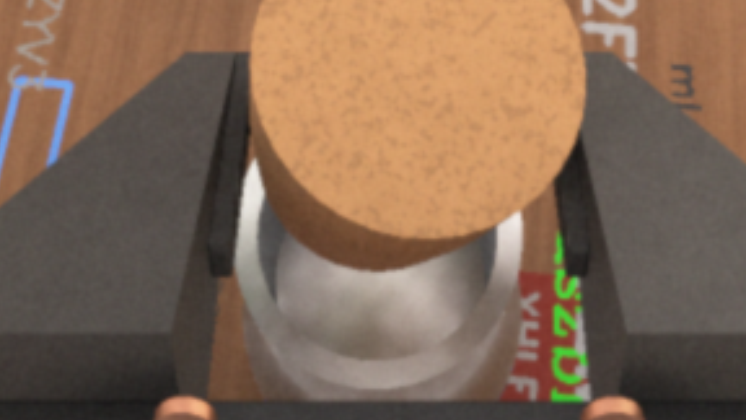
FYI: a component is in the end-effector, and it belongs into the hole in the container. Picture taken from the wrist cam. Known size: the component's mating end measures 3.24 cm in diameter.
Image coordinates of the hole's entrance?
(377, 229)
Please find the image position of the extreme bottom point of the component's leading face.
(373, 271)
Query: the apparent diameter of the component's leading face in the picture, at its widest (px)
240 px
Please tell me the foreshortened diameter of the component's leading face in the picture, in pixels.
230 px
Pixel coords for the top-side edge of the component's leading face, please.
(375, 33)
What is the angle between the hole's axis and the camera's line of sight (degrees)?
13 deg
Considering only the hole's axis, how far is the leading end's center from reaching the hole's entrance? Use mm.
Unclear when looking along the axis: roughly 11 to 31 mm. A side view would settle it.
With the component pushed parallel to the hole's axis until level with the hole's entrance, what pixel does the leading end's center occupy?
(377, 201)
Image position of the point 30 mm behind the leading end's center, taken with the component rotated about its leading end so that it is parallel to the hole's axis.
(370, 63)
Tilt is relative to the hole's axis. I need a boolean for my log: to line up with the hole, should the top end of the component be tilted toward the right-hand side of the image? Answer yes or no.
no
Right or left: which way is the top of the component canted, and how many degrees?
Right, 9 degrees
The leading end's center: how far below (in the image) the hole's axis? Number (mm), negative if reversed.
-3.8
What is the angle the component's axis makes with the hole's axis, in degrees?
9 deg
